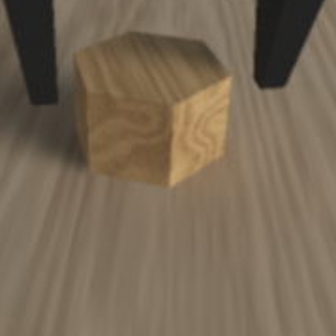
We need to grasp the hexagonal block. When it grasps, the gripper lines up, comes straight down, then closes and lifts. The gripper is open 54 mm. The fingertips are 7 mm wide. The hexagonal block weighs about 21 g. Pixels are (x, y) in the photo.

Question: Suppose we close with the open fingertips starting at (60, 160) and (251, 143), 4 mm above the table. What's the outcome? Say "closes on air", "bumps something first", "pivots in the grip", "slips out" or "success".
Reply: success
